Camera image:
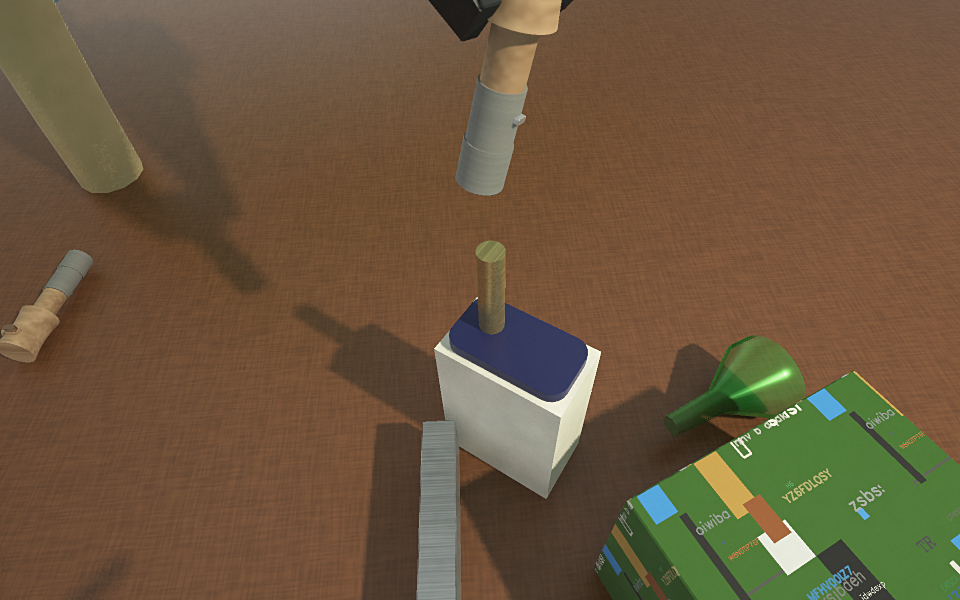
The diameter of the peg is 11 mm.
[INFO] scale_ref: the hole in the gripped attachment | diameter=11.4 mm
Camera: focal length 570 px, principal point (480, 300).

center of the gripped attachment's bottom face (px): (479, 182)
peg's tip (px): (490, 251)
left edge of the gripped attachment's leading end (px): (455, 177)
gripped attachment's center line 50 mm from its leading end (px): (517, 19)
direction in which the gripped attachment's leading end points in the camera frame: [-0.20, 0.71, 0.67]
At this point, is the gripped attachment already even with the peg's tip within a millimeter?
no
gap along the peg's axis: 31.8 mm
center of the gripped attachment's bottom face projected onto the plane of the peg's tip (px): (481, 251)
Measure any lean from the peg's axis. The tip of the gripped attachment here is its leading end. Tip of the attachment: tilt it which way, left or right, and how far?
13° to the right
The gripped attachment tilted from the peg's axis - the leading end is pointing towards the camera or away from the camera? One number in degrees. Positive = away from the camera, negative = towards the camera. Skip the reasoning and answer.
-7
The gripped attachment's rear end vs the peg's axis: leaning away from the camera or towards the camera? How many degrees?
away, 7 degrees
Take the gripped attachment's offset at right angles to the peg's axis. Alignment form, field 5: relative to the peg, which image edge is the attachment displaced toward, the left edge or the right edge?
Left edge
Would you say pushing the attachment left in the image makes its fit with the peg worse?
Yes
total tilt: 15 degrees
